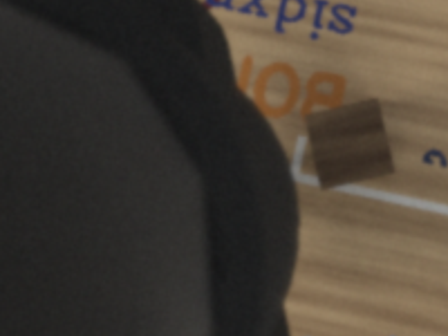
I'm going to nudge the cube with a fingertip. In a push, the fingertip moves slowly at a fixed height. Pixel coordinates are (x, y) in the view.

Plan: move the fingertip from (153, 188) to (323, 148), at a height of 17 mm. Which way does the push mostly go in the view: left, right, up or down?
right

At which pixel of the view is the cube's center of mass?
(349, 144)

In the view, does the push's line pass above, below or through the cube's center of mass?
Through it

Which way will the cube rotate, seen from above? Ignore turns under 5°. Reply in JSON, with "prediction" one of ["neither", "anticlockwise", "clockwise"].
{"prediction": "neither"}
